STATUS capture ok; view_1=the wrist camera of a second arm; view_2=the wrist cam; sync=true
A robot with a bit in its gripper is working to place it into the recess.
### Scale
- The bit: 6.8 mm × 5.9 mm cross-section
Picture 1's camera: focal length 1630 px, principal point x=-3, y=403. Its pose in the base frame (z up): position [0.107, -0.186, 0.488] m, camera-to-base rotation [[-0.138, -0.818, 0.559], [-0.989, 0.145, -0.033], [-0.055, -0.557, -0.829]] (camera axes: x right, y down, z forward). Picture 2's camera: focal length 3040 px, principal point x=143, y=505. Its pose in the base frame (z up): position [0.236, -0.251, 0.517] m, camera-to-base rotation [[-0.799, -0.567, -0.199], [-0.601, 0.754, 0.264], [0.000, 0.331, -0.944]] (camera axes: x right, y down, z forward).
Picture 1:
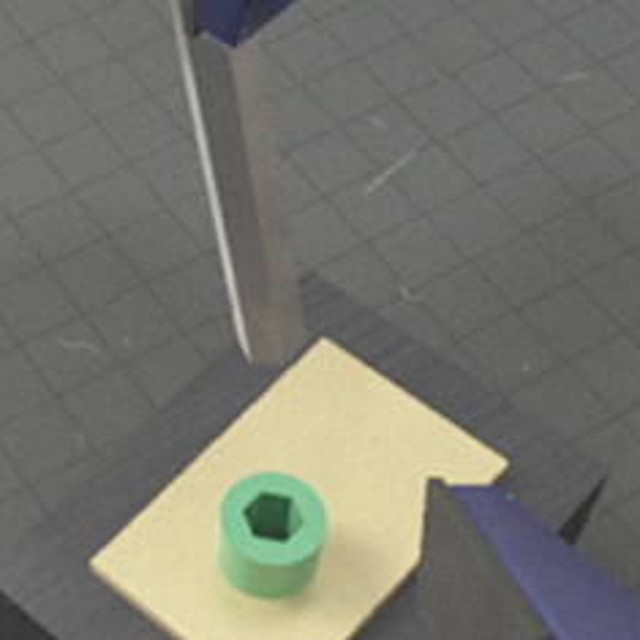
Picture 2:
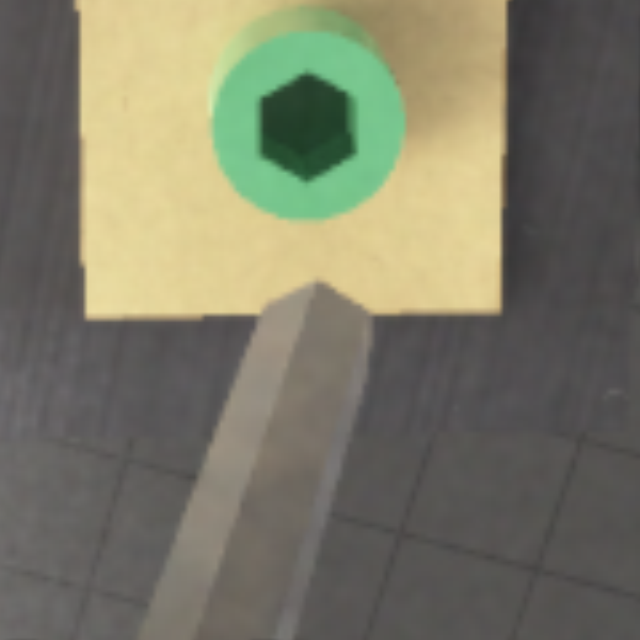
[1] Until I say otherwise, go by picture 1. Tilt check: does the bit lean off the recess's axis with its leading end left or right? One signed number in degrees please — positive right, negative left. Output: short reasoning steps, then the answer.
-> Leading end at x=272, y=343
30 mm back along its center line: x=234, y=131
If it were straight, that would be at x=302, y=137
The difference has a component of 68.9 px left
At about 11.72 px/mm, that's 68.9 / 11.72 = 5.9 mm
Its rear end leans asin(5.9 / 30) = 11° that way, so its leading end points right
Answer: 11
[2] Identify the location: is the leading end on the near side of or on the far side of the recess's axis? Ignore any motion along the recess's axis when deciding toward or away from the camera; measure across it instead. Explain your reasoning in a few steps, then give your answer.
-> Picture 1: leading end at x=272, y=343, recess at x=273, y=517
Picture 2: leading end at x=317, y=333, recess at x=307, y=127
Let g be the gap along the axis, d the offset away from picture 1's camera, and s the offset to the right in picture 1
s ≈ -3.0 mm
In picture 1 it looks 17.2 mm out along the axis: 0.51 g + 0.86 d + 0.01 s = 17.2
In picture 2 it looks 11.2 mm out along the axis: 0.22 g - 0.93 d - 0.3 s = 11.2
Solving: g = 37.5 mm, d = -2.2 mm
Answer: Near side
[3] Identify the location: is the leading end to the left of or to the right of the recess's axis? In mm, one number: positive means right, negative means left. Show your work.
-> Leading end at x=272, y=343, recess at x=273, y=517
Gap along the axis ≈ 37.9 mm
Pushed straight in, it lands at x=245, y=528
Its miss has a component of 25.1 px left
Scale that way ≈ 8.43 px/mm
Offset = 25.1 / 8.43 = 3.0 mm
Answer: -3.0
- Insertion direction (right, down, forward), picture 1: [0.05, 0.56, 0.83]
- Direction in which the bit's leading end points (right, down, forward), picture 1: [0.24, 0.58, 0.77]
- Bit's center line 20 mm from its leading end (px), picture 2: x=269, y=480
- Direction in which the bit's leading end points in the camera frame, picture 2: [0.17, -0.42, 0.89]
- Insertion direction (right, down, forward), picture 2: [0.00, -0.33, 0.94]
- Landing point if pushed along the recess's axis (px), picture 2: x=287, y=177
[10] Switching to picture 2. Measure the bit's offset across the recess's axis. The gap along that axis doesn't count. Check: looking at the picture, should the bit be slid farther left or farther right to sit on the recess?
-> Farther right
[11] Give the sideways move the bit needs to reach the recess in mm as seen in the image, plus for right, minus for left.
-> +1.3 mm
